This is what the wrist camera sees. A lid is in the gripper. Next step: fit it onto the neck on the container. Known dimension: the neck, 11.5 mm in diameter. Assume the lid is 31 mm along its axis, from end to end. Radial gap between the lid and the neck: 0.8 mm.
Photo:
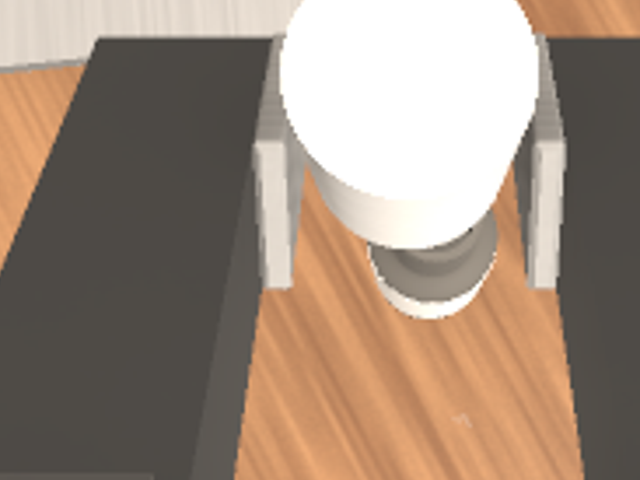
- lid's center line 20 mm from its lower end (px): (409, 105)
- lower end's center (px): (408, 152)
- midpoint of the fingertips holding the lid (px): (409, 99)
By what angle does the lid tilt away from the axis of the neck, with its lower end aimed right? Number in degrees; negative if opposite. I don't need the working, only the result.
0
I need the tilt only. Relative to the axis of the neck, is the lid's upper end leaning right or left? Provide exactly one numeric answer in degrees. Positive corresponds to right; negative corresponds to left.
0
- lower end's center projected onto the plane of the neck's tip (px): (408, 216)
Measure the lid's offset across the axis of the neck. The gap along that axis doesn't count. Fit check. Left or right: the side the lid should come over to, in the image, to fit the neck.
Right
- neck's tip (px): (435, 213)
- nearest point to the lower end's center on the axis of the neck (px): (444, 147)
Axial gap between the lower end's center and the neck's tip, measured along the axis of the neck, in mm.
Can't tell exactly from nearly end-on: roughly 33 to 51 mm. A look from the side would settle it.
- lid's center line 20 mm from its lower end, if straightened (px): (408, 104)
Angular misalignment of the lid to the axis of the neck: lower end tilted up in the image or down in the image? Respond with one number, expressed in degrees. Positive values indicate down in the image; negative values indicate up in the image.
0
